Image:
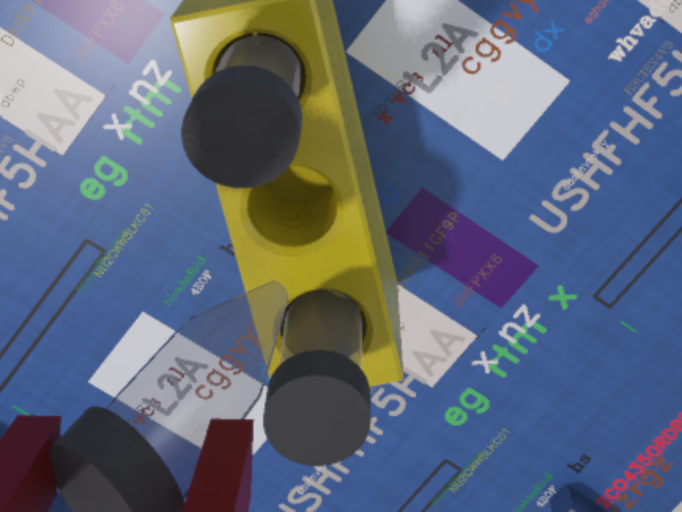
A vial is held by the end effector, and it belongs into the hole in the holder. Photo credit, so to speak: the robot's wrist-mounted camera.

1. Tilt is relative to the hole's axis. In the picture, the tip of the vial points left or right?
right
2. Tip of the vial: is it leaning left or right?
Right.
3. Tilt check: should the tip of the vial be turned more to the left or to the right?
left
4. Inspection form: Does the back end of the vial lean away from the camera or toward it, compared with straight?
The back end leans 16° away from the camera.
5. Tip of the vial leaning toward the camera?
Yes
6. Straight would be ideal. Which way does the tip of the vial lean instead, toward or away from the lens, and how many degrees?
Toward the lens, 16°
